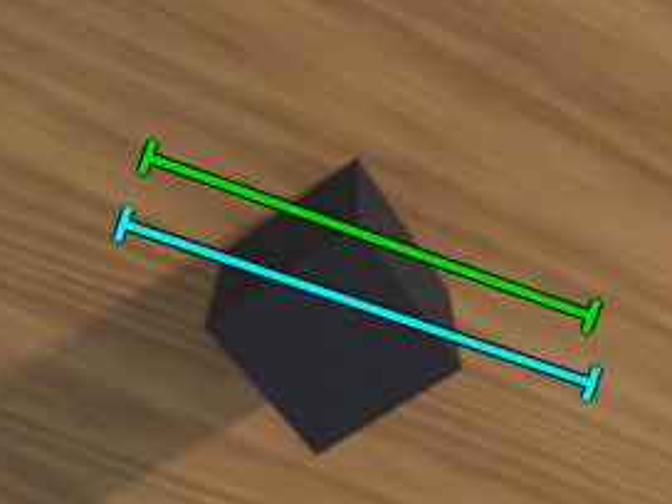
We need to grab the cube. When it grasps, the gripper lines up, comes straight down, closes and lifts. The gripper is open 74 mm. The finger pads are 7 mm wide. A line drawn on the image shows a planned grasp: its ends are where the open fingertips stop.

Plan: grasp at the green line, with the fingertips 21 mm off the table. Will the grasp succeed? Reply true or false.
false
